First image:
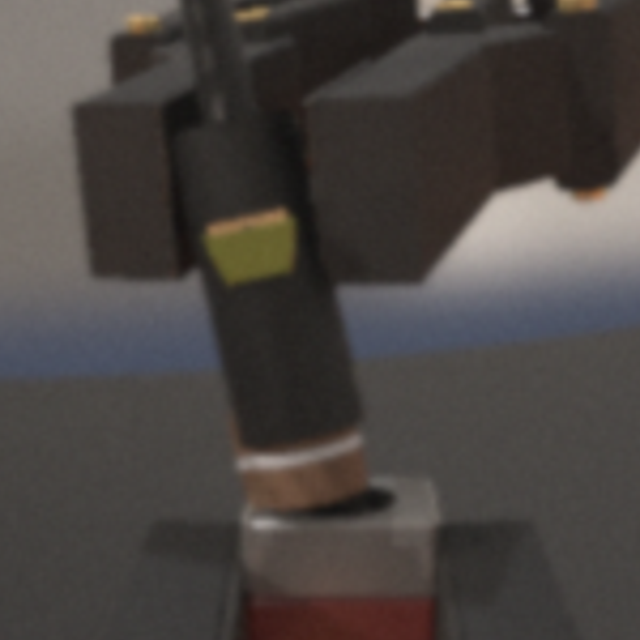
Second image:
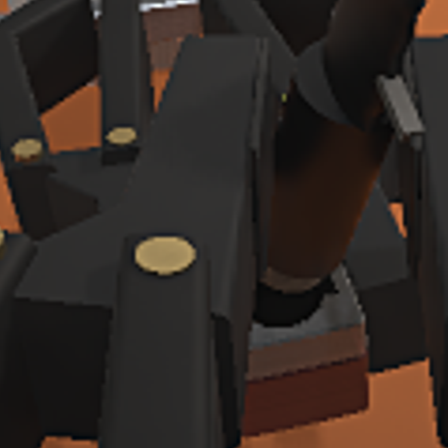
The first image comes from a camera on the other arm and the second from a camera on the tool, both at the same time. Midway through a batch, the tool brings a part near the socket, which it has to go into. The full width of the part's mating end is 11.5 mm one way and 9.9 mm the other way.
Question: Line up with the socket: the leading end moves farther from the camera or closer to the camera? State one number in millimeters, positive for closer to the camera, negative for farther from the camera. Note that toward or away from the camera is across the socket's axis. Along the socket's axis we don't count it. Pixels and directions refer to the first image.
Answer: -4

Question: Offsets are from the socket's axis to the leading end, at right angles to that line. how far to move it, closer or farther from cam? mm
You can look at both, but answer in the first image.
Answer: farther, 4 mm

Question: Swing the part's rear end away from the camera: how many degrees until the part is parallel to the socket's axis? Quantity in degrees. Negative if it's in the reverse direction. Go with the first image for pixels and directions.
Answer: -7

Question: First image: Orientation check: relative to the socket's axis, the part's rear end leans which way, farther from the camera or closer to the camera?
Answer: Farther

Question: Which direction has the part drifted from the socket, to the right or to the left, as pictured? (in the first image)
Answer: It has drifted to the left.
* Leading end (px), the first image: (319, 495)
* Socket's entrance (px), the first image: (341, 498)
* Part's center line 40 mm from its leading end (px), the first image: (225, 90)
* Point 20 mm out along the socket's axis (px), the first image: (341, 302)
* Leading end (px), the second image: (287, 263)
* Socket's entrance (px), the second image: (280, 295)
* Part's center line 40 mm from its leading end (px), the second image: (358, 59)
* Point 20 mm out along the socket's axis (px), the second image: (267, 197)
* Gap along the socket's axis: 2 mm
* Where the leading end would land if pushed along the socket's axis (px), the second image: (288, 270)
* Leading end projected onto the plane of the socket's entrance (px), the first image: (319, 511)

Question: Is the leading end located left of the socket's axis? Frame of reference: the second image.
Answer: No
